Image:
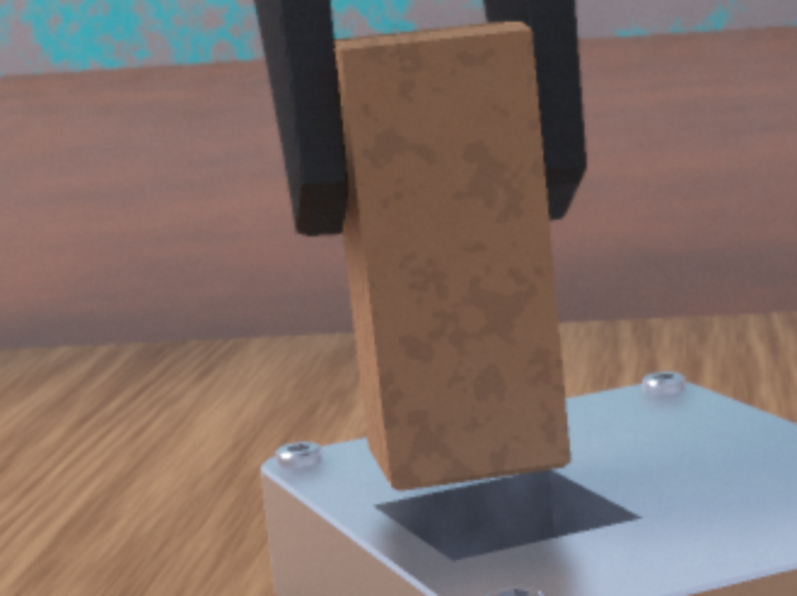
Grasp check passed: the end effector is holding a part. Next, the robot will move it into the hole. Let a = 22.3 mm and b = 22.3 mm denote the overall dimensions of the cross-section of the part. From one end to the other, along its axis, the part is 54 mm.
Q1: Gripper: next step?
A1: Swing the part's tail end 3 degrees closer to the camera, pivoting on its tip. Turn it 14 degrees counterclockwise, as seen from its tail end. Shift the part 0.0042 m right and 0.0050 m closer to the camera. Then guide it straight in.
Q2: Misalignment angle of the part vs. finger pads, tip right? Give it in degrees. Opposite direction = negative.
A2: 3
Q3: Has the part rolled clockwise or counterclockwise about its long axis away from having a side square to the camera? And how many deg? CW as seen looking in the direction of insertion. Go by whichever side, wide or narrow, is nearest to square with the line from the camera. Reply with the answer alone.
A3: 9 degrees counterclockwise
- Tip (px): (466, 461)
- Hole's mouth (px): (504, 511)
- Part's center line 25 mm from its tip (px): (446, 266)
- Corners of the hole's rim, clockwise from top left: (372, 505), (549, 468), (643, 518), (452, 561)
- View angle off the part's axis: 76 degrees
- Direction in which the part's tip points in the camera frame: [0.10, 0.97, 0.24]
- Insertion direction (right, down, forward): [0.07, 0.95, 0.29]
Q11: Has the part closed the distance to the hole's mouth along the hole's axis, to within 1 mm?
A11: No
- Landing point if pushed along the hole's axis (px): (470, 501)
